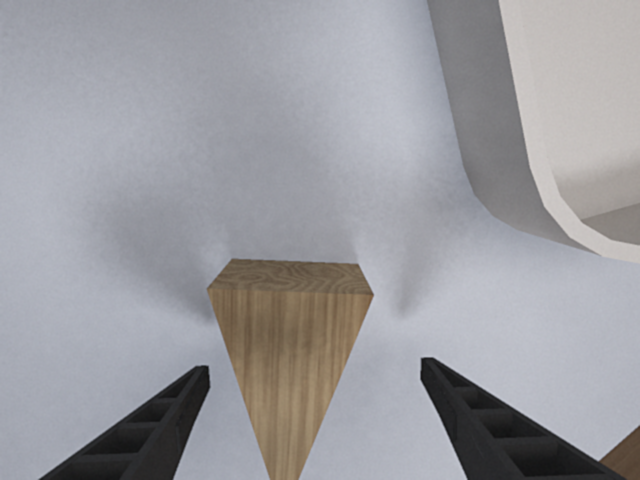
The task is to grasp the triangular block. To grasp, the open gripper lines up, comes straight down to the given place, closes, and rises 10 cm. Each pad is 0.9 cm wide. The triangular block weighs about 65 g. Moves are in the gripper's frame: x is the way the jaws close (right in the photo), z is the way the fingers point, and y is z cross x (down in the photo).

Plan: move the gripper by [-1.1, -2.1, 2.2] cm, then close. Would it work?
Yes.

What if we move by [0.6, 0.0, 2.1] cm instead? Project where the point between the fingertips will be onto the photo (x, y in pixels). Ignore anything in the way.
[328, 347]
